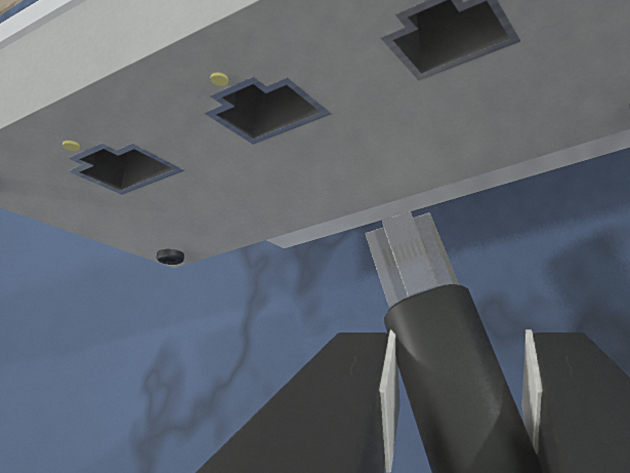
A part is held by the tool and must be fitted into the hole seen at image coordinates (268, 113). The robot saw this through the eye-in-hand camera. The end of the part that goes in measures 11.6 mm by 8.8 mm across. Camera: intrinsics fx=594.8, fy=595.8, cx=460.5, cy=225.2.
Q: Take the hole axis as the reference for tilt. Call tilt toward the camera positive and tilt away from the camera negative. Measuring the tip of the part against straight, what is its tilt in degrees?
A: -10°
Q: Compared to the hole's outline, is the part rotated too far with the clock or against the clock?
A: with
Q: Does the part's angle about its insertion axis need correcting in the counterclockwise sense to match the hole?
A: Yes.
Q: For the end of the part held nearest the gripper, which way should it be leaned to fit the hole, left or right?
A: left
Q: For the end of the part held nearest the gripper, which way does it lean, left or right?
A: right
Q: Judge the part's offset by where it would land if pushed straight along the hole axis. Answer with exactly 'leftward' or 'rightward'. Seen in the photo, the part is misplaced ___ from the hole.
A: rightward
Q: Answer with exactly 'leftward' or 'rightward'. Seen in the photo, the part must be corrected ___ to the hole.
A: leftward
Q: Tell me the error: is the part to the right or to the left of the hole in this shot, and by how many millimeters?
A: To the right, 19 millimeters
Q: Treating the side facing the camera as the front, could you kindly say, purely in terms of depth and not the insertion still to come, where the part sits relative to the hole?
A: Behind it
